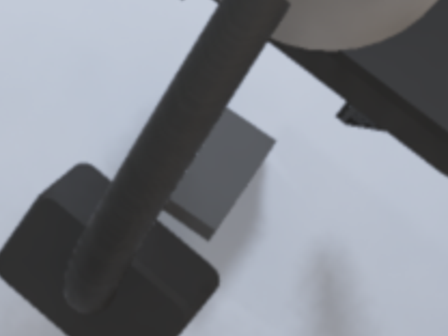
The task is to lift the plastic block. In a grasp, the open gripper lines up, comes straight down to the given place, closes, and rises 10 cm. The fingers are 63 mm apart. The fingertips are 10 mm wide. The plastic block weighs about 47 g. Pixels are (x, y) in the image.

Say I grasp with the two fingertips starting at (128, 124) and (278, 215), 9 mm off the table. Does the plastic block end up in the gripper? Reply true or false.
true
